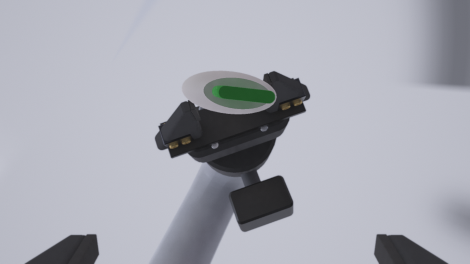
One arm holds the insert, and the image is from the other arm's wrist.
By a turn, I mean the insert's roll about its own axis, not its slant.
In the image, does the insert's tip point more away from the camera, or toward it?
toward

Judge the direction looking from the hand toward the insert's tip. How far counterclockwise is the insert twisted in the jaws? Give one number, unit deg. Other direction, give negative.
25
